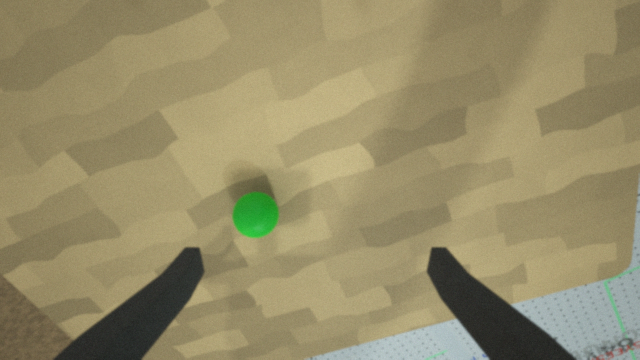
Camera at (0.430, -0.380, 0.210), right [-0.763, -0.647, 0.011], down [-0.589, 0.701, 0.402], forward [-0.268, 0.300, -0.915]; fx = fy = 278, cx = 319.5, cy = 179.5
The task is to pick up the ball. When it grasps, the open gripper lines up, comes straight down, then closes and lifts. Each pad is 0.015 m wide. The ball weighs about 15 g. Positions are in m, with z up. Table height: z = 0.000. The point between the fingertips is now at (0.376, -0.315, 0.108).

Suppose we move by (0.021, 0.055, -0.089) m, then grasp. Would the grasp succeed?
Yes.

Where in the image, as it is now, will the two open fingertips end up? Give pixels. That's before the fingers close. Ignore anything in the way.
(184, 213) and (315, 213)

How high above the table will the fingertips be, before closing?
0.019 m

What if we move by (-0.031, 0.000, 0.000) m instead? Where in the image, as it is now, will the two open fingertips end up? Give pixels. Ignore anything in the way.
(257, 292) and (469, 292)

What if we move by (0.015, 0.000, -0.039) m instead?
(204, 200) and (385, 200)
